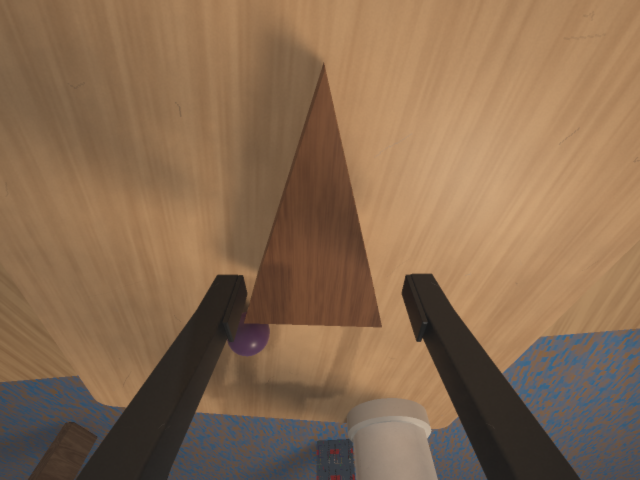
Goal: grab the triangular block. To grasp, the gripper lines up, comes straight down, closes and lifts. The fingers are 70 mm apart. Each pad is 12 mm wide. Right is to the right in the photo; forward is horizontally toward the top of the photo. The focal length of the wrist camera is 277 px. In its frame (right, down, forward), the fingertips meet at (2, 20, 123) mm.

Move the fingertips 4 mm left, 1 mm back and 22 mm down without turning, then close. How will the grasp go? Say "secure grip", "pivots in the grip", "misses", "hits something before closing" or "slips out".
secure grip
